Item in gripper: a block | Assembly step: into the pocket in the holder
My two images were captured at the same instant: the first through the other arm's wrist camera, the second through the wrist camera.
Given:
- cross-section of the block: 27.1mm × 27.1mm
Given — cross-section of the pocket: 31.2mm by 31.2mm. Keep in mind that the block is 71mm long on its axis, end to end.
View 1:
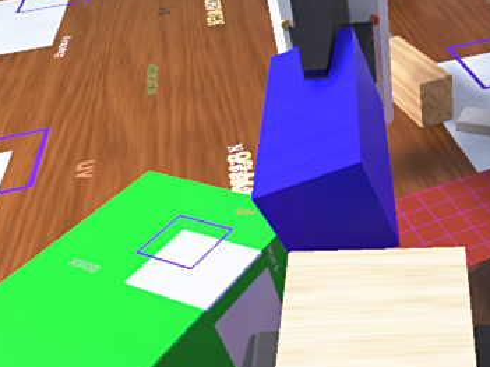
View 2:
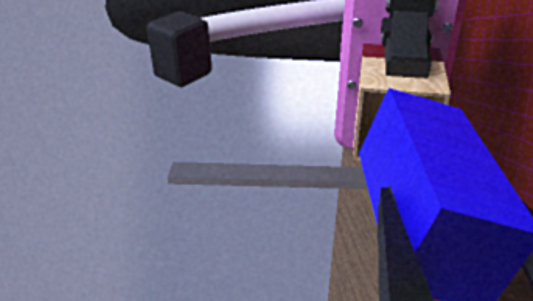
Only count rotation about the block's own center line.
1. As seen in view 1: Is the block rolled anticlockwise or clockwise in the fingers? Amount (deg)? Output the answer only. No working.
anticlockwise, 16.6 degrees
